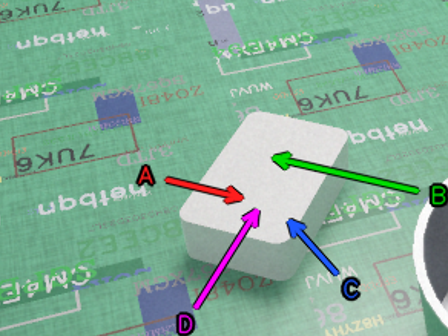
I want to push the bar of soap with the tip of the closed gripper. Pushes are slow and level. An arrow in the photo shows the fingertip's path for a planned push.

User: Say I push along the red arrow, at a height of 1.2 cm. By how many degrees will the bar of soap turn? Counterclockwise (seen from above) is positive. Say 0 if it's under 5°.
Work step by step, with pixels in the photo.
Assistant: The push goes from [167, 179] to [240, 197].
In the photo, it goes mostly right.
The center of mass is at [269, 191].
The push's line passes below the center of mass.
Pushing right, below the center of mass, turns it counterclockwise.
Answer: 17
